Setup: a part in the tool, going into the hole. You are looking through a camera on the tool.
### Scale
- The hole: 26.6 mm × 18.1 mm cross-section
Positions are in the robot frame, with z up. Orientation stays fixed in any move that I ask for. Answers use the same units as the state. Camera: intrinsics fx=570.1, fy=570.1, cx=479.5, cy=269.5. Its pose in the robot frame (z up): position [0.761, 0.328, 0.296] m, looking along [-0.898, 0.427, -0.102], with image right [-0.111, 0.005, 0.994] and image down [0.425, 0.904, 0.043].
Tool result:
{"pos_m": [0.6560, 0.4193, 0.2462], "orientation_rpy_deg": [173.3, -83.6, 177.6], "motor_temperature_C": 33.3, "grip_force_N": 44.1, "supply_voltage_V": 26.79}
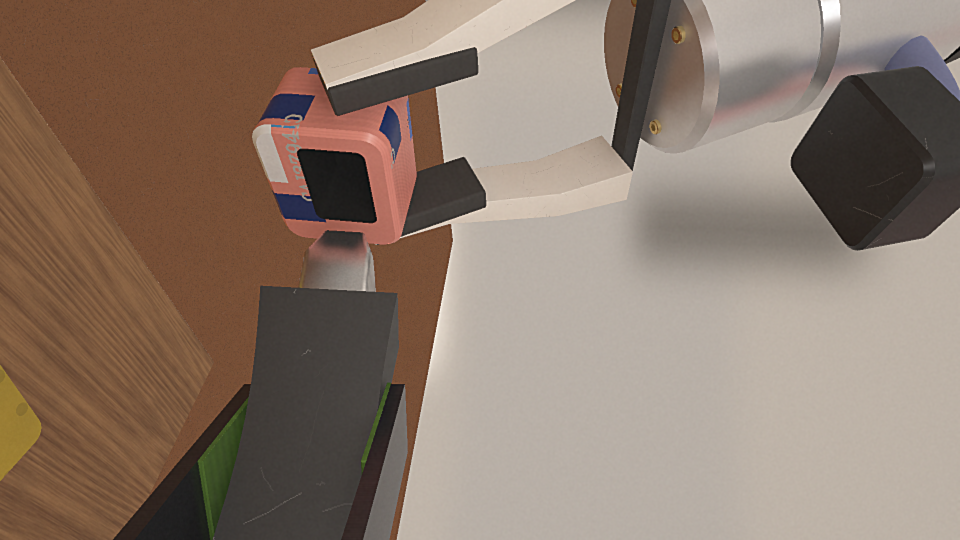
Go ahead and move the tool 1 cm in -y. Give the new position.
[0.6560, 0.4093, 0.2462]
